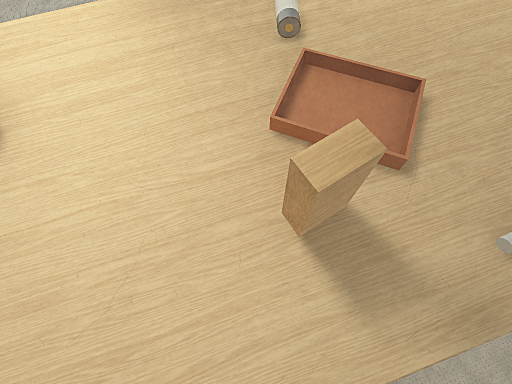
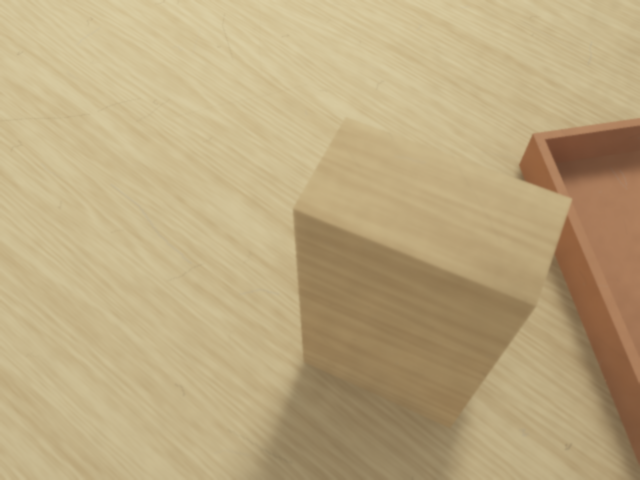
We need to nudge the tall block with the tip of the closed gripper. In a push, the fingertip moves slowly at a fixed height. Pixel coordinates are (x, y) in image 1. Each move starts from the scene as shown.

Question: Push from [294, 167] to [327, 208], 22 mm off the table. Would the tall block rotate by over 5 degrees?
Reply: Yes

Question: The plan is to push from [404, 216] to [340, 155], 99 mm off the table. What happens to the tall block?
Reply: It starts to tip over.
